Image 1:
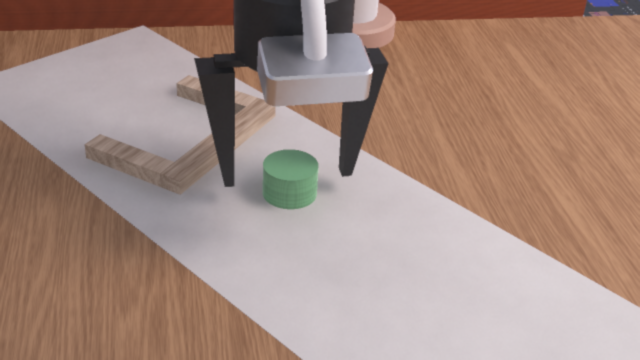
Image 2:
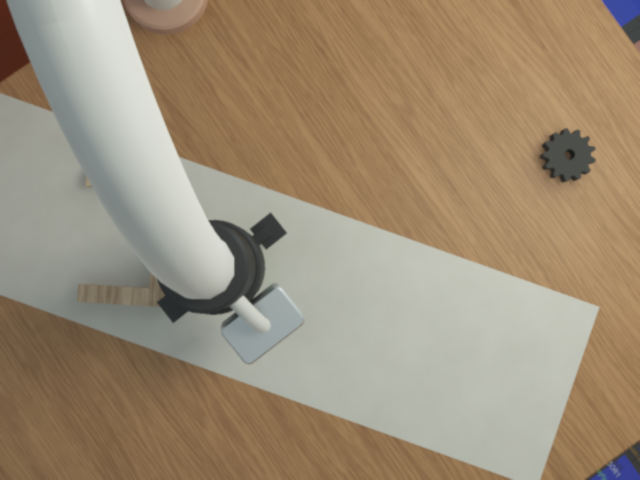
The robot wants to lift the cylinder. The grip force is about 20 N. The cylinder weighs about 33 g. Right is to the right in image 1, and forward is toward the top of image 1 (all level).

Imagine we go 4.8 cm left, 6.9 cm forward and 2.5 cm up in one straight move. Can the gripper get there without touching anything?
Yes
